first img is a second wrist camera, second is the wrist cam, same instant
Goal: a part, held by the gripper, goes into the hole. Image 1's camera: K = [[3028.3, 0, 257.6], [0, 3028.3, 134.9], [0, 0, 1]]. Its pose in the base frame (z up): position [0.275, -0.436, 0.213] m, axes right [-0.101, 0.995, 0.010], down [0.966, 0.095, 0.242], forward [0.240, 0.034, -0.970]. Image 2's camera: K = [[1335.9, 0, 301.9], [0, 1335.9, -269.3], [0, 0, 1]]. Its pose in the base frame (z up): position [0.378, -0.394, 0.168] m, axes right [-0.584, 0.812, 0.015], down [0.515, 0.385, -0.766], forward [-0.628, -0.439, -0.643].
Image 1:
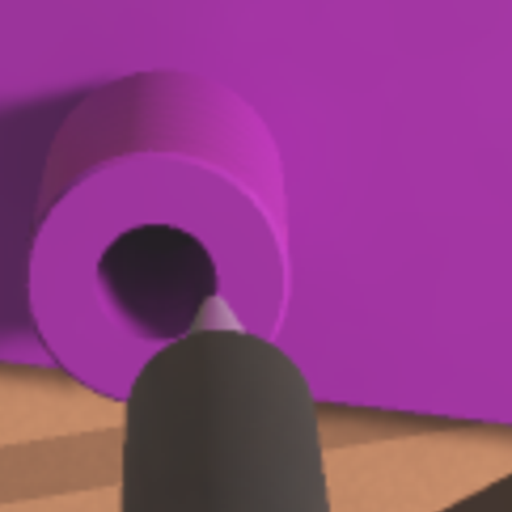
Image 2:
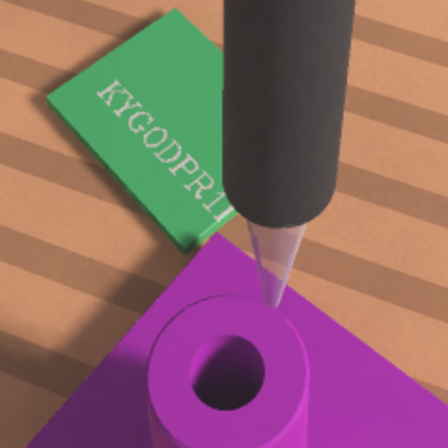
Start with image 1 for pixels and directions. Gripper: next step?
Shift the part 3.6 mm left and 2.9 mm away from the camera. Then push it straight in.
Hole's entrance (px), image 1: (156, 282)
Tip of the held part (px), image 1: (214, 307)
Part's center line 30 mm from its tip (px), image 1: (223, 474)
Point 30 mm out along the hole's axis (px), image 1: (143, 443)
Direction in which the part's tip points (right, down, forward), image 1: [-0.03, -0.22, 0.98]
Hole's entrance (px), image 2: (227, 372)
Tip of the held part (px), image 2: (272, 301)
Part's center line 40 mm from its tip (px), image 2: (286, 42)
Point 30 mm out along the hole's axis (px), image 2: (220, 217)
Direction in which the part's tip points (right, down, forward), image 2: [-0.04, 0.77, 0.63]
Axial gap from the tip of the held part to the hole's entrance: 14.0 mm
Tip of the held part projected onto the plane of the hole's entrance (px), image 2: (272, 367)
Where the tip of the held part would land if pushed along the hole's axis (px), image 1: (215, 241)
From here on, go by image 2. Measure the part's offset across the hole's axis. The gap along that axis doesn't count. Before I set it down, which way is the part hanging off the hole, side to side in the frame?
Right
